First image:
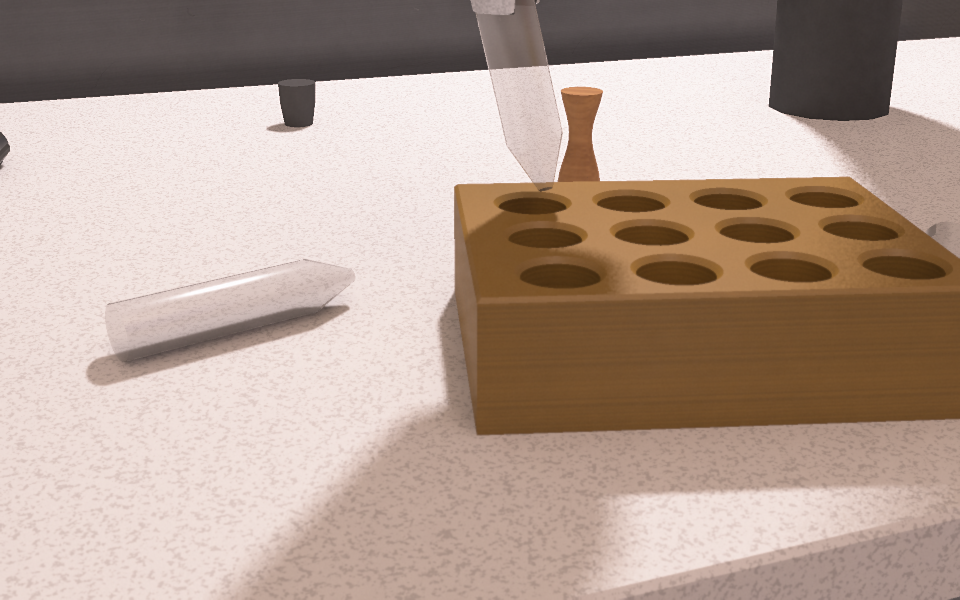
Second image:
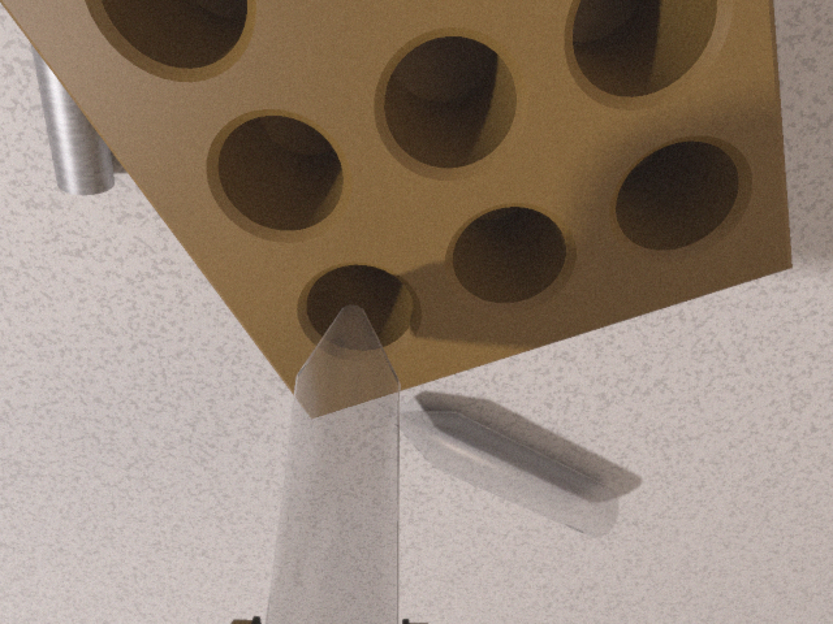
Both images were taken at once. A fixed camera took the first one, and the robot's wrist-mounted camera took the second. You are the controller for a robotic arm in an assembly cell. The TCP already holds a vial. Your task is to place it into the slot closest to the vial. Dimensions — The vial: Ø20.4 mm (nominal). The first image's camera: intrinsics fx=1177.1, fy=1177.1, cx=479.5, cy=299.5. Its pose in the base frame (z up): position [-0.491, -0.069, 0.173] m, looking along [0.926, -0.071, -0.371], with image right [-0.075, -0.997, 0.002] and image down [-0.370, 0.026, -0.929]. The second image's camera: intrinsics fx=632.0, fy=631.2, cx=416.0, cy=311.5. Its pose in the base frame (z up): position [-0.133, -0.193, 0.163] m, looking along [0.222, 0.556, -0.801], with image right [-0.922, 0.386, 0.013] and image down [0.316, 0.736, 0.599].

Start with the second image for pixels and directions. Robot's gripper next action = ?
Swing the vial's rear end 2° to the left and 14° toward the viewer, pivoting on its leading end. Move the vial 1.6 mm to the right and 4.3 mm away from the viewer. Then slide it straight in.
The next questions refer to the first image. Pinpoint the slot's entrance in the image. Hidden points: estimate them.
[532, 202]
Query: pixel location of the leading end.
[545, 189]
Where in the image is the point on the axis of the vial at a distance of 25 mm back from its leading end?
[530, 120]
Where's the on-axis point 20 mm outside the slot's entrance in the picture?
[533, 147]
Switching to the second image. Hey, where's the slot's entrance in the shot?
[359, 314]
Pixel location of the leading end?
[352, 312]
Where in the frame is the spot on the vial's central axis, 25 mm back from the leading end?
[346, 414]
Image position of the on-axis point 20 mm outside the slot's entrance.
[353, 374]
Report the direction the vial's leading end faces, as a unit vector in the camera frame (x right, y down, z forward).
[-0.01, -0.78, 0.63]
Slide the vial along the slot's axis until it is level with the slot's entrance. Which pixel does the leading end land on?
[354, 298]
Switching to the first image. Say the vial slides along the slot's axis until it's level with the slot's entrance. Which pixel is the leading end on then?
[545, 202]
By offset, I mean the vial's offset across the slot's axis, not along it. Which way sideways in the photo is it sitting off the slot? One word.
right
